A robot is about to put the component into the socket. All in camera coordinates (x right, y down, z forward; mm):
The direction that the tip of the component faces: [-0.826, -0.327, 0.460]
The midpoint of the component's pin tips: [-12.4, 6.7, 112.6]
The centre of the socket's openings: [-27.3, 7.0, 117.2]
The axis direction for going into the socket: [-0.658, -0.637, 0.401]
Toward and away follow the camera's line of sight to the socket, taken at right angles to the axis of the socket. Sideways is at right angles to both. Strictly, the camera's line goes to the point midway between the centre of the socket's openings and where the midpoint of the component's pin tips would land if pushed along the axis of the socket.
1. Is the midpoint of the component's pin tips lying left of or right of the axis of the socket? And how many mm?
10 mm right

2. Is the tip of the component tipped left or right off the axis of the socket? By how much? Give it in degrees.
18.5° left

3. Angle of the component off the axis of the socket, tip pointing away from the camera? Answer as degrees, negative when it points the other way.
+9.3

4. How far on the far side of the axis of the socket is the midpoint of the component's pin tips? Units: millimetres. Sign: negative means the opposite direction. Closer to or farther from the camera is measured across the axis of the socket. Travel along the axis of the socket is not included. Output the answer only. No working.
-2
